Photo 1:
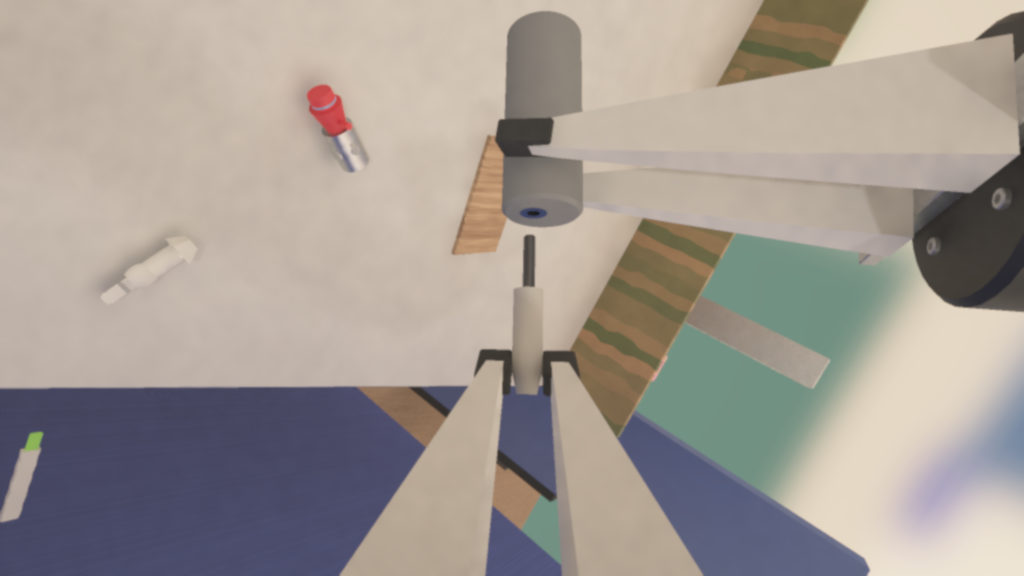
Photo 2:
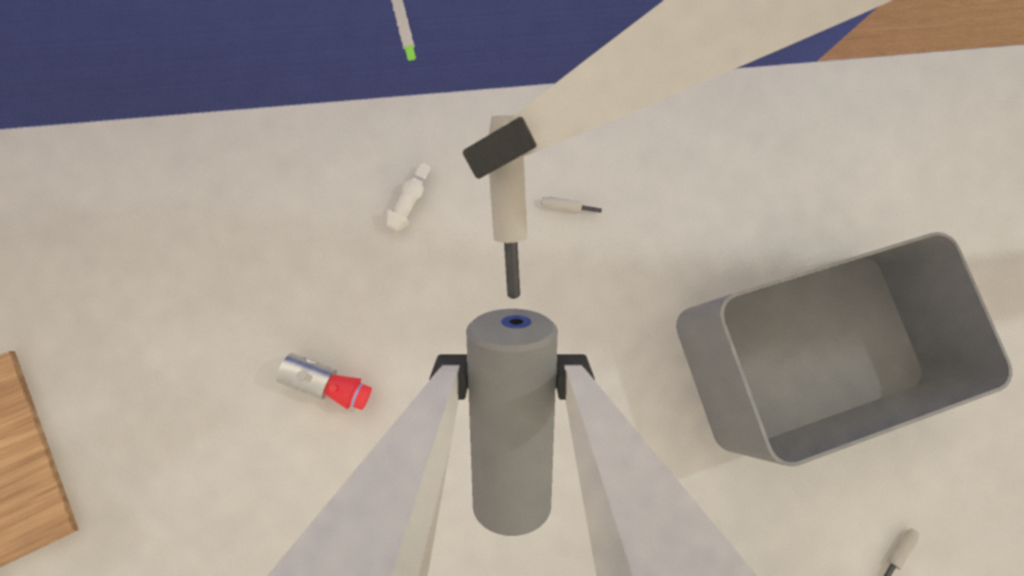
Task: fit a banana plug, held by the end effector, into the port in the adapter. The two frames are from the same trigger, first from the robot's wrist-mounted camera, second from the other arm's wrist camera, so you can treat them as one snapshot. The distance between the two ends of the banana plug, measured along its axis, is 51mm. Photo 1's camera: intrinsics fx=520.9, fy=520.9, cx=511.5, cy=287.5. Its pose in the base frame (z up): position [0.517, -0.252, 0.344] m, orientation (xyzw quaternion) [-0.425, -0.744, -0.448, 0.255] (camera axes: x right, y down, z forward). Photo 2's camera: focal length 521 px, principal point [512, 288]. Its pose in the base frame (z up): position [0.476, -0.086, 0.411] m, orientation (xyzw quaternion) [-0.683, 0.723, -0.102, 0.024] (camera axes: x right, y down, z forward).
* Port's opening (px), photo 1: [533, 213]
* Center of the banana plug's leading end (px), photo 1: [529, 235]
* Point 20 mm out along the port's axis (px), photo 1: [532, 271]
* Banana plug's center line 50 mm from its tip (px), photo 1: [526, 391]
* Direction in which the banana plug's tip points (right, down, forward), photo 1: [0.03, -0.98, 0.19]
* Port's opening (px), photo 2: [516, 321]
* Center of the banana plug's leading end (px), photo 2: [513, 297]
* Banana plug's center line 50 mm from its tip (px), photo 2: [503, 118]
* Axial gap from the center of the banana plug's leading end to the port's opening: 7.4 mm
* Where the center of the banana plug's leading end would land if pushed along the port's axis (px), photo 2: [513, 319]
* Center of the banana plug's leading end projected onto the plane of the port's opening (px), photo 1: [530, 214]
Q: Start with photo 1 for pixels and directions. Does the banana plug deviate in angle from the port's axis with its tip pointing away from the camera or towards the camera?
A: Towards
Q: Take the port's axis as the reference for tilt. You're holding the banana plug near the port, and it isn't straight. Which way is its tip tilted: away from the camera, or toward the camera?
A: toward
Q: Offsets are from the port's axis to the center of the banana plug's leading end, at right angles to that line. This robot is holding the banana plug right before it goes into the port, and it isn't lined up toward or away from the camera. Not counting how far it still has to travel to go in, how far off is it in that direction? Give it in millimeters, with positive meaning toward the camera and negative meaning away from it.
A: -1.1 mm
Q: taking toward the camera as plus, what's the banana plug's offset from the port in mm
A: -1.1 mm
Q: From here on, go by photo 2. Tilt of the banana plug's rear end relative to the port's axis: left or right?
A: Left
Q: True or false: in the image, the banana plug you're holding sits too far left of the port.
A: True
